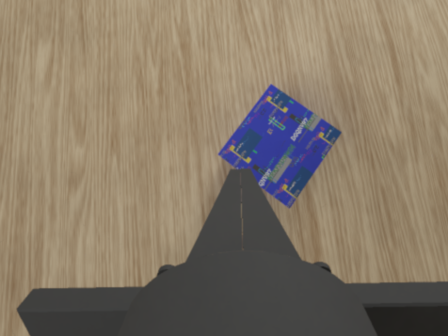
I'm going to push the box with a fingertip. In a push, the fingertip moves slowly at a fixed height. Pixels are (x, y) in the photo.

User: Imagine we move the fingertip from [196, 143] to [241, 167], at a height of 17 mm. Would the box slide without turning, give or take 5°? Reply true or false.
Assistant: false
